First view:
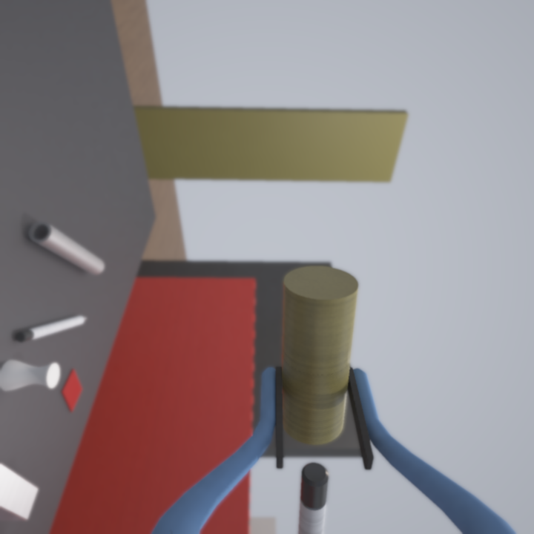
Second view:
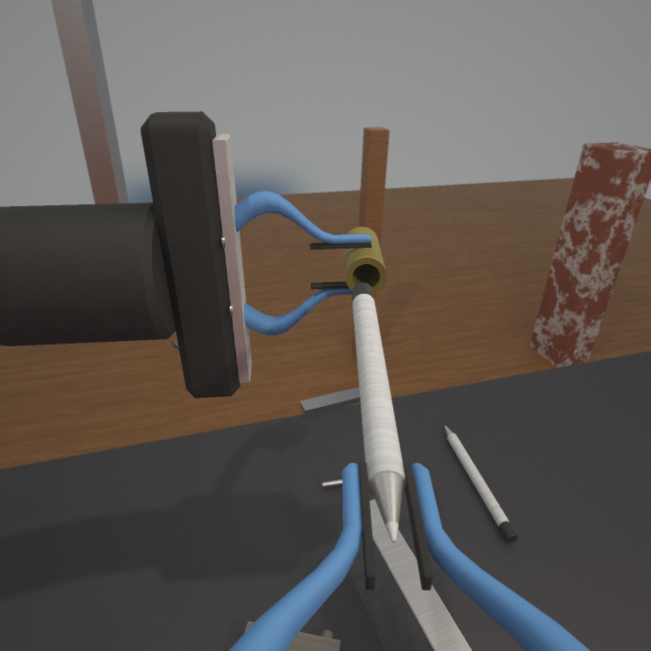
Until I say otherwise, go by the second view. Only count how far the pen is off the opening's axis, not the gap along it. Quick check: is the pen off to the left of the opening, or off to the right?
It's off to the left.

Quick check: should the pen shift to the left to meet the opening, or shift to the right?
It should shift to the right.

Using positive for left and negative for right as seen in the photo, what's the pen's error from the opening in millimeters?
+2.7 mm

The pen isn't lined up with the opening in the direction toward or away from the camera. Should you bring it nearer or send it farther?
Farther

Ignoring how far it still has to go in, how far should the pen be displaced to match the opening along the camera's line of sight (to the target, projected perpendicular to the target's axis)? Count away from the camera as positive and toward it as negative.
+2.2 mm
